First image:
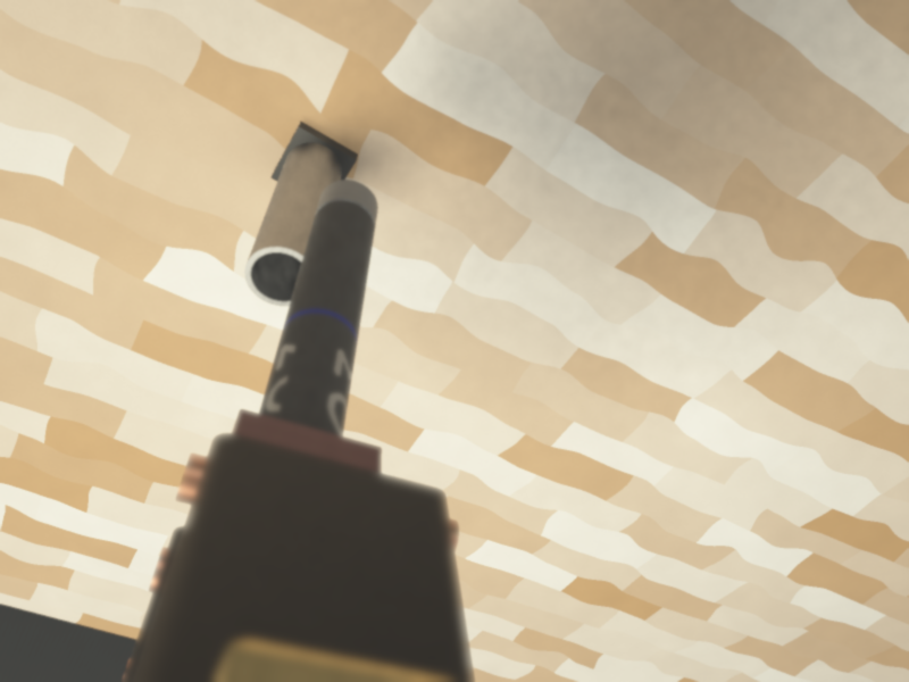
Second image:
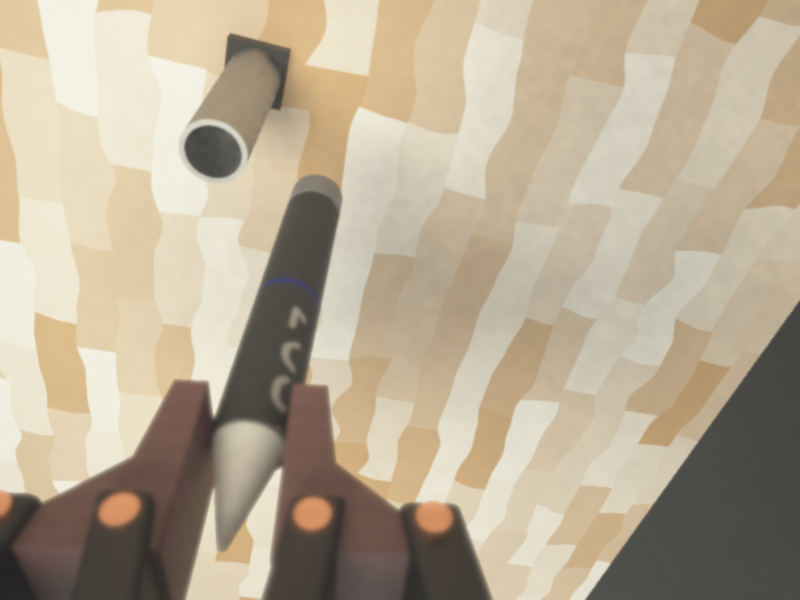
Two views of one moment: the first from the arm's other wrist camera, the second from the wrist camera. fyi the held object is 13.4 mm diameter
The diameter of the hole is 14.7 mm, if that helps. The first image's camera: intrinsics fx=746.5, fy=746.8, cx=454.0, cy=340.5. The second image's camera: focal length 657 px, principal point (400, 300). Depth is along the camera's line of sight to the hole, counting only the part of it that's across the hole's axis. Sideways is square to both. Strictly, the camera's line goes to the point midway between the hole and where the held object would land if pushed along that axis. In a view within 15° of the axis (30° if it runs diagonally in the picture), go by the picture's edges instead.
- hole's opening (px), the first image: (280, 277)
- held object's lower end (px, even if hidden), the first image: (349, 204)
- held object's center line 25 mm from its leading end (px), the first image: (335, 265)
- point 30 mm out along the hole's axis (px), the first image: (257, 353)
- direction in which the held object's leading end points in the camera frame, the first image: [0.00, -0.64, 0.77]
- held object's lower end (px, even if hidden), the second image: (317, 195)
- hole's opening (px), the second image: (213, 152)
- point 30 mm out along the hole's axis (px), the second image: (182, 209)
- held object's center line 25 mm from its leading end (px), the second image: (304, 245)
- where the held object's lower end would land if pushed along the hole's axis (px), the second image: (318, 192)
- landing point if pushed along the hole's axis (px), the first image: (350, 199)
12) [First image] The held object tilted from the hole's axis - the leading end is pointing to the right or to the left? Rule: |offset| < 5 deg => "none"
none
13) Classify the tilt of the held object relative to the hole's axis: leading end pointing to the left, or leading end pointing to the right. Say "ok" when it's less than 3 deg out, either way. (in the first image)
ok
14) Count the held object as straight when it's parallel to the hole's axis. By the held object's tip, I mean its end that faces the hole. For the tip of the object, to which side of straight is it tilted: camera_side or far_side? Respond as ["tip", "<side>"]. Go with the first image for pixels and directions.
["tip", "camera_side"]
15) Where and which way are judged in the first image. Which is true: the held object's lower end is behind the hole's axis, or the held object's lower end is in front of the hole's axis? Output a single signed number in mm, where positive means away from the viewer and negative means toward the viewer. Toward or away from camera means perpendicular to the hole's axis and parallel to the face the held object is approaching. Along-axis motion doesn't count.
-26.3
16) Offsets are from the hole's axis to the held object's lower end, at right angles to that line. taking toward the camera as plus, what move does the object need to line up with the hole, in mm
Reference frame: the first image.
-26.3 mm
